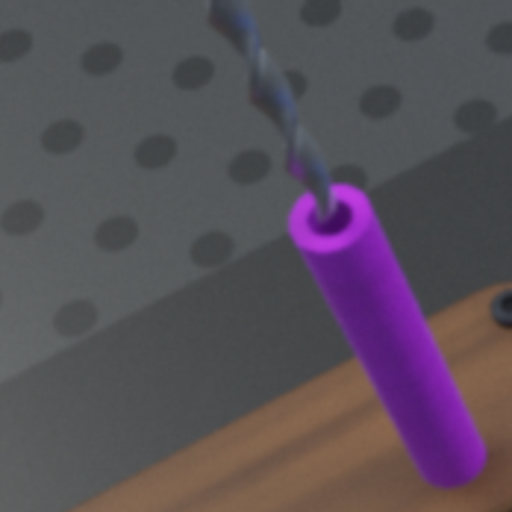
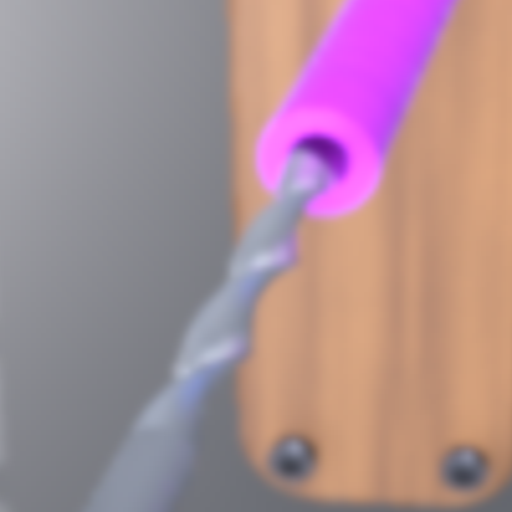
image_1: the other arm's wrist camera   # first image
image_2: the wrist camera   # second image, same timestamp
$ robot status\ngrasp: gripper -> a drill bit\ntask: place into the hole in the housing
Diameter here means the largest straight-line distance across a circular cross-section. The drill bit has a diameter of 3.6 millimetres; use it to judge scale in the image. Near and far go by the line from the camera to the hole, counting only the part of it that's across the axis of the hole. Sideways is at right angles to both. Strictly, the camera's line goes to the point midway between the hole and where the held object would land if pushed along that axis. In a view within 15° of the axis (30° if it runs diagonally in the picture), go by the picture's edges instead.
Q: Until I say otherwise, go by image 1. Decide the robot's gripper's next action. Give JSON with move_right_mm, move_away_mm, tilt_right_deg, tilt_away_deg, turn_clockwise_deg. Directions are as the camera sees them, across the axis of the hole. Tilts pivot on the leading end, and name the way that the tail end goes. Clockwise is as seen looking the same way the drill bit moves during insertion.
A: {"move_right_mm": -0.2, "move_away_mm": 0.0, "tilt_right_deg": 0, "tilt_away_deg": 0, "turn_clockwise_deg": 0}
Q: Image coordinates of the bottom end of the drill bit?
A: (326, 206)
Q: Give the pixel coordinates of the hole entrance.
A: (329, 217)
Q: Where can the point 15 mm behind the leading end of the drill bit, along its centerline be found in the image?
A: (269, 94)
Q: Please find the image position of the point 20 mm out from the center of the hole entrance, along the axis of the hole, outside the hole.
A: (253, 66)
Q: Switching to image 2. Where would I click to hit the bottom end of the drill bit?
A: (312, 169)
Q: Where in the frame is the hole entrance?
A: (318, 161)
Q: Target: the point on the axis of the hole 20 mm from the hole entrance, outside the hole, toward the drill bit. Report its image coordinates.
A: (224, 338)
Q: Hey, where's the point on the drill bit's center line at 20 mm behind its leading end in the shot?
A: (216, 351)
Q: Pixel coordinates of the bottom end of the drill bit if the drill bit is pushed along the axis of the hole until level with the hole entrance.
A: (318, 159)
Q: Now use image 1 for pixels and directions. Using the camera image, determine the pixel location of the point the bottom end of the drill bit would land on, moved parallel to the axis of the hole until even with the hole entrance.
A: (331, 216)
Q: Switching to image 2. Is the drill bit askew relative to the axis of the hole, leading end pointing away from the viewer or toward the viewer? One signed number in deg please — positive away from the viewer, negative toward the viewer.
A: 0.0
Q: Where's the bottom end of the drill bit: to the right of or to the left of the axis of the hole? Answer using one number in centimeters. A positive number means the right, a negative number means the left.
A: -0.01
